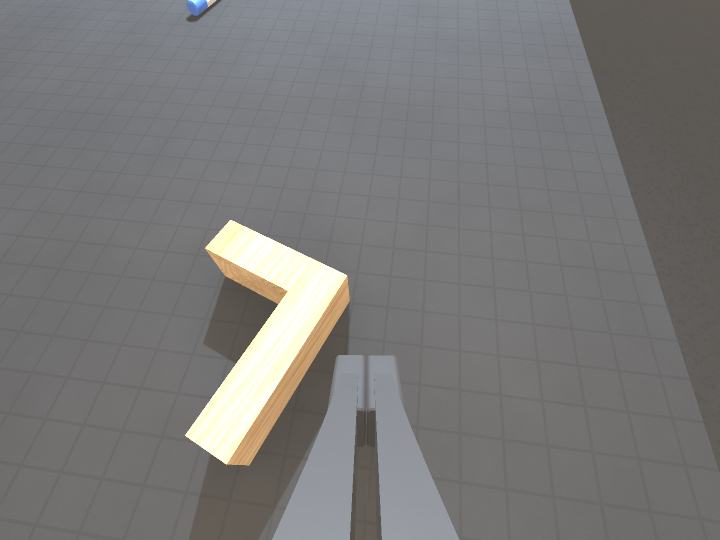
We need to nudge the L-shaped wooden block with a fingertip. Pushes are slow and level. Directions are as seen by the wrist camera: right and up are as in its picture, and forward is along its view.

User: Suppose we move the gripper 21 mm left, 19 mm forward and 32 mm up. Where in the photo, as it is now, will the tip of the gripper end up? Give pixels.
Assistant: (315, 282)

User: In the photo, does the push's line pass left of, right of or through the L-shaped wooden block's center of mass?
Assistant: Right of it

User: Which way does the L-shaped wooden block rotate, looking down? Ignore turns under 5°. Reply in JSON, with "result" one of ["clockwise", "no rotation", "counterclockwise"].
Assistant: {"result": "counterclockwise"}

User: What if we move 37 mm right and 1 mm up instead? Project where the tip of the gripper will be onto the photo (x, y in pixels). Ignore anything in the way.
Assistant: (464, 367)

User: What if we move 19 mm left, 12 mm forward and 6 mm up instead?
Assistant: (318, 347)

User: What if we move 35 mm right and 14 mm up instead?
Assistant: (459, 334)
